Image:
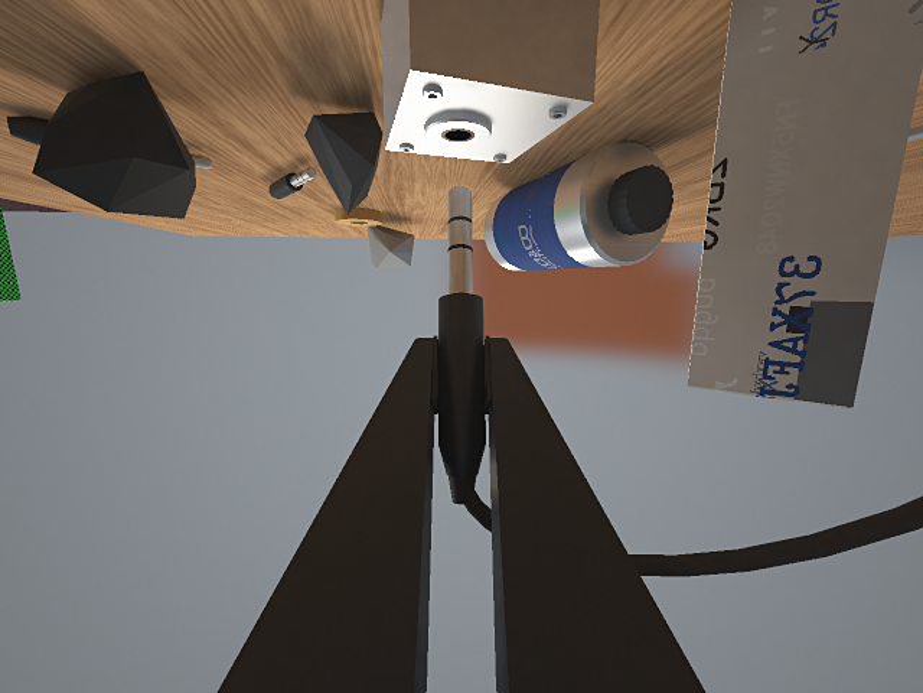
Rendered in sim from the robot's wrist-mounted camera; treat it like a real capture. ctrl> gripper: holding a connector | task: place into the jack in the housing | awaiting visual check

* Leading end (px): (459, 190)
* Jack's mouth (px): (458, 135)
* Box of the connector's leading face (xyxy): [451, 185, 468, 195]
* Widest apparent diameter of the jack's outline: 26 px
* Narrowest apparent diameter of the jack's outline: 10 px
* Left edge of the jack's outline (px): (444, 135)
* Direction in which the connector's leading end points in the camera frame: [-0.01, -0.99, 0.16]
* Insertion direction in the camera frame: [0.00, -0.98, -0.18]
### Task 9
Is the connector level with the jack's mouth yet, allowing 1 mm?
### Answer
No
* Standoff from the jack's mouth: 12.8 mm
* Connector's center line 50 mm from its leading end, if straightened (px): (459, 373)
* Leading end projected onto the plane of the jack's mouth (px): (459, 138)
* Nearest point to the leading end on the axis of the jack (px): (458, 189)
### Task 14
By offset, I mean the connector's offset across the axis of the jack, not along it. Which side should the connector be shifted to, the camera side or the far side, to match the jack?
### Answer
The camera side, 1.7 mm.
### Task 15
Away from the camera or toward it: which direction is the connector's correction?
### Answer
Toward the camera.
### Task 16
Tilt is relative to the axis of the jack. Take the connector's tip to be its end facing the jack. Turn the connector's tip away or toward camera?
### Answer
toward
